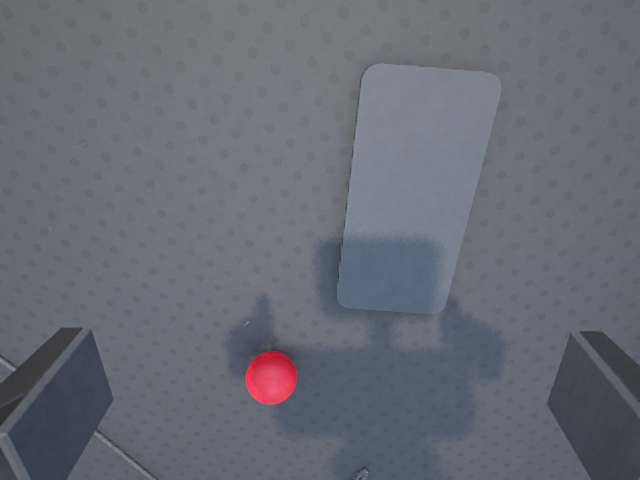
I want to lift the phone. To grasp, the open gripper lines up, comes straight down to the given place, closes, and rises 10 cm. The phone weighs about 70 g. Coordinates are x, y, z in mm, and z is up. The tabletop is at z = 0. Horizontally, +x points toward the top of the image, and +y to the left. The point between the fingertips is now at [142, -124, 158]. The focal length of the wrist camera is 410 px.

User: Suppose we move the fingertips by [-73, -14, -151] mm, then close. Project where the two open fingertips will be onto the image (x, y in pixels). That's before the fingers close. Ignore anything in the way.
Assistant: [270, 280] and [428, 281]

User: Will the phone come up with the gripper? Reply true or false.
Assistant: false

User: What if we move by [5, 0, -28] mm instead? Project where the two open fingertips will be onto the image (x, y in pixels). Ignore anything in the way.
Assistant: [149, 279] and [510, 280]

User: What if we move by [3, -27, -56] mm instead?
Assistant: [261, 241] and [556, 242]
